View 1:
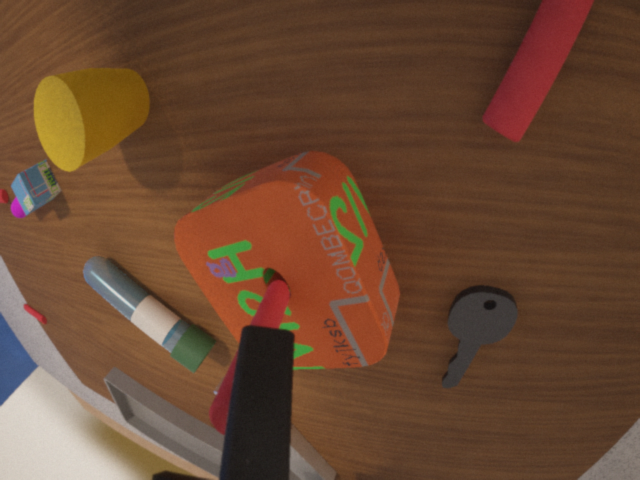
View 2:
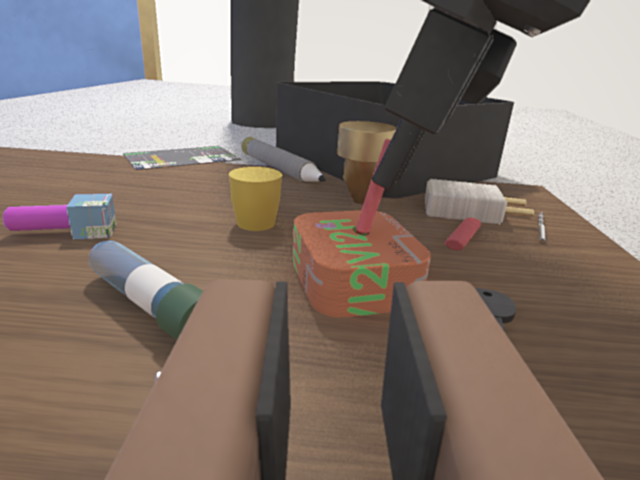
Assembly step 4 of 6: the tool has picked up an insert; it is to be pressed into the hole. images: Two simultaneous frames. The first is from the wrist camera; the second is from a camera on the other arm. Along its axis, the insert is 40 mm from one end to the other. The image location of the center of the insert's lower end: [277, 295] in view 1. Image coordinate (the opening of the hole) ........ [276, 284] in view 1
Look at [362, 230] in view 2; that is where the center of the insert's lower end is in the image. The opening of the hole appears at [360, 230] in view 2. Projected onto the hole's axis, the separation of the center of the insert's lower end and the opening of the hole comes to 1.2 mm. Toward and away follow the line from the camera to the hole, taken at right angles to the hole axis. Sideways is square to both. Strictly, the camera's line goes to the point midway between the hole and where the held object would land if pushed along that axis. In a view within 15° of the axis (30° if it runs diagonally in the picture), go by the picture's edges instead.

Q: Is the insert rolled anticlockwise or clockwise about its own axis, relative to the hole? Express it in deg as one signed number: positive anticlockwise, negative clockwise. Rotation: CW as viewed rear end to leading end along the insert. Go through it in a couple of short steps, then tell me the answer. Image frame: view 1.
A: Across its leading end, its midline runs from [268, 293] to [286, 298]
Matched to the hole, that would run from [269, 298] to [286, 293]
So it's rolled about 37° clockwise
Answer: -37
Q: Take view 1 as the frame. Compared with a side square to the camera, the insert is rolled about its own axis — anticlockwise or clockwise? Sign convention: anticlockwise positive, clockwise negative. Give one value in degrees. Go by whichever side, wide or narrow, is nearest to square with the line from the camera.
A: 9
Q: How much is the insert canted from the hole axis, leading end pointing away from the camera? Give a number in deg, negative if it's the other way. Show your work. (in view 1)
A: If it were straight, the insert would be seen about 48° from end-on
It's seen about 34° from end-on
Its rear end leans 48 - 34 = 14° nearer to the camera, so its leading end points further from the camera
Answer: 14
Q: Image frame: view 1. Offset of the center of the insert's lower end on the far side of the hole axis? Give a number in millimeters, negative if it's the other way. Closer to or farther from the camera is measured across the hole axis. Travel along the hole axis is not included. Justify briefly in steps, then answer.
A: View 1: leading end at [277, 295], hole at [276, 284]
View 2: leading end at [362, 230], hole at [360, 230]
Let g be the gap along the axis, d the offset away from view 1's camera, and s the offset to the right in view 1
s ≈ 1.9 mm
In view 1 it looks 2.1 mm out along the axis: 0.73 g + 0.68 d - 0.01 s = 2.1
In view 2 it looks 0.1 mm out along the axis: 0.92 g - 0.33 d - 0.21 s = 0.1
Solving: g = 1.2 mm, d = 1.8 mm
Answer: 1.8
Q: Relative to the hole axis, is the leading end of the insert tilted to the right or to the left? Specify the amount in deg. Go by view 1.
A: Left, 5°
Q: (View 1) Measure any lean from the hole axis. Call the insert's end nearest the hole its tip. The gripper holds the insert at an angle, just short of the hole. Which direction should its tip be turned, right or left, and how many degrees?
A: Right, 5 degrees
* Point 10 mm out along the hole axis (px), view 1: [258, 310]
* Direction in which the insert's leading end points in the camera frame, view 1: [0.13, -0.36, 0.92]
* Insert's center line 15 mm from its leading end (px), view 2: [373, 198]
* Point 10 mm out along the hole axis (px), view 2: [363, 209]
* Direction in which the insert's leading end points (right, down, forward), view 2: [-0.28, 0.92, 0.27]
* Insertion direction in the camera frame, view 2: [-0.05, 0.91, 0.42]
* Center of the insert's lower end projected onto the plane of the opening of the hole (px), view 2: [362, 233]
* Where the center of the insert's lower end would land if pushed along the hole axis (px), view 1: [279, 292]
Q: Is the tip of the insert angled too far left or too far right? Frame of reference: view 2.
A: Too far left
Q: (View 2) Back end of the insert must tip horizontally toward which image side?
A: Left
